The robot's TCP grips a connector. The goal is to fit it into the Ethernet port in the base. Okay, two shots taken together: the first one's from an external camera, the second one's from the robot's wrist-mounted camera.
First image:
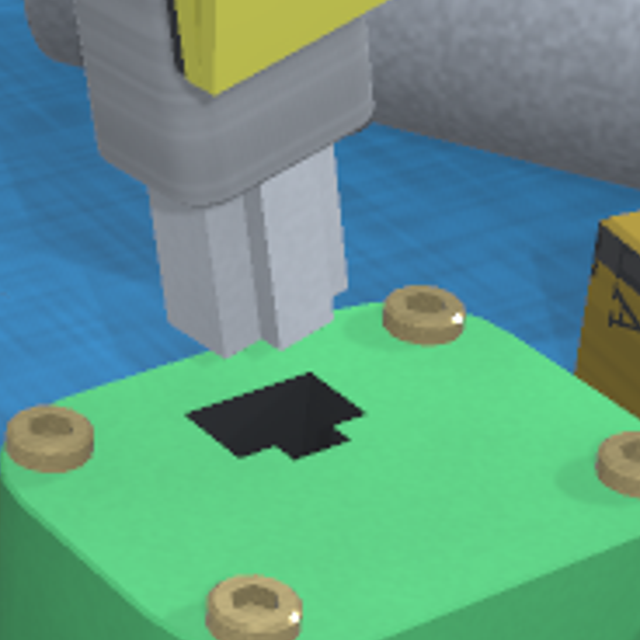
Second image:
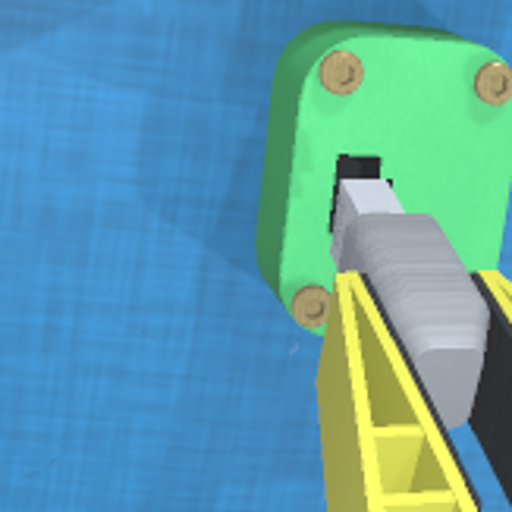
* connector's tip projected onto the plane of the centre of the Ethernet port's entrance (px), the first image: [249, 403]
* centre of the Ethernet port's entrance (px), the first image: [275, 414]

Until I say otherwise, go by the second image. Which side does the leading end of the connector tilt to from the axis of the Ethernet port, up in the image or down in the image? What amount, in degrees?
up, 12°

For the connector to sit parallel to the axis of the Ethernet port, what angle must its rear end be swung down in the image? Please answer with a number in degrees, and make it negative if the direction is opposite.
-12

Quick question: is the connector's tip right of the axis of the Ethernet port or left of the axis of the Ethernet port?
left

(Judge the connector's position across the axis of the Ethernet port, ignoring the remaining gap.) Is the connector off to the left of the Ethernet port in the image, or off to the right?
It's off to the left.

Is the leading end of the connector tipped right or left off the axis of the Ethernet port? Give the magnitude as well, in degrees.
right, 2°
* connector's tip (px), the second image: [357, 215]
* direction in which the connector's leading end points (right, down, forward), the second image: [0.04, -0.45, 0.89]
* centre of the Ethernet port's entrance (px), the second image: [354, 195]
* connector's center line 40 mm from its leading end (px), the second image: [437, 379]
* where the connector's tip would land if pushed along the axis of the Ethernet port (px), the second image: [340, 199]
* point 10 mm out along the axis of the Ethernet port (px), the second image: [376, 214]

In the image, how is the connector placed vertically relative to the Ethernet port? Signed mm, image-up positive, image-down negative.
-1 mm

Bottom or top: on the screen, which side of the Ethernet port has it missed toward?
bottom

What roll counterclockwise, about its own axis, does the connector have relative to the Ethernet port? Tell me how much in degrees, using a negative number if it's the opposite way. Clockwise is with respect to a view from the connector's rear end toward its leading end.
3

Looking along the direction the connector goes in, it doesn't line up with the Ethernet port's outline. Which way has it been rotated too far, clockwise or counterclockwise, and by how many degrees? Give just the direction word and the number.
counterclockwise 3
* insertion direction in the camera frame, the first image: [-0.04, 0.84, 0.54]
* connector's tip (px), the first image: [258, 308]
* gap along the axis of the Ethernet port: 8 mm
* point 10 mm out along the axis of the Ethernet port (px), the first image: [287, 297]
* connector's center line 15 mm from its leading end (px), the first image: [236, 134]
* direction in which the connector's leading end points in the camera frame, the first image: [0.14, 0.78, 0.61]

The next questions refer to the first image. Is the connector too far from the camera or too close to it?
Too far from the camera, by 1 mm.

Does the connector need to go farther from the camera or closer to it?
Closer to the camera, by 1 mm.

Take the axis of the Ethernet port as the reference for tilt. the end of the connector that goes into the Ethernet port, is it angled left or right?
right
